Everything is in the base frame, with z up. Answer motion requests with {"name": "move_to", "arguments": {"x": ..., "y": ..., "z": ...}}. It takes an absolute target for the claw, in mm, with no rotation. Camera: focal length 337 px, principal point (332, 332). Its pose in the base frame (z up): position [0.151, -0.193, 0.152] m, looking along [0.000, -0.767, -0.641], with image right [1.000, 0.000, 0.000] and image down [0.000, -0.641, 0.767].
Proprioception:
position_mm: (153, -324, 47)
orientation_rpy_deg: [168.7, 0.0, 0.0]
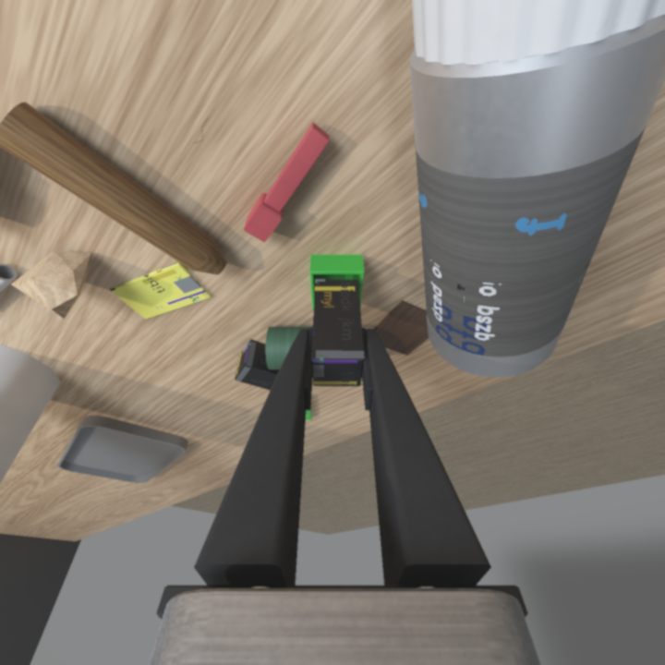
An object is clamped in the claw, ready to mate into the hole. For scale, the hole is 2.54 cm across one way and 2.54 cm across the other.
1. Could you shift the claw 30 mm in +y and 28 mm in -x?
{"name": "move_to", "arguments": {"x": 125, "y": -294, "z": 47}}
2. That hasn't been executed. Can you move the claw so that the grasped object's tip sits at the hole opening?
{"name": "move_to", "arguments": {"x": 153, "y": -324, "z": 45}}
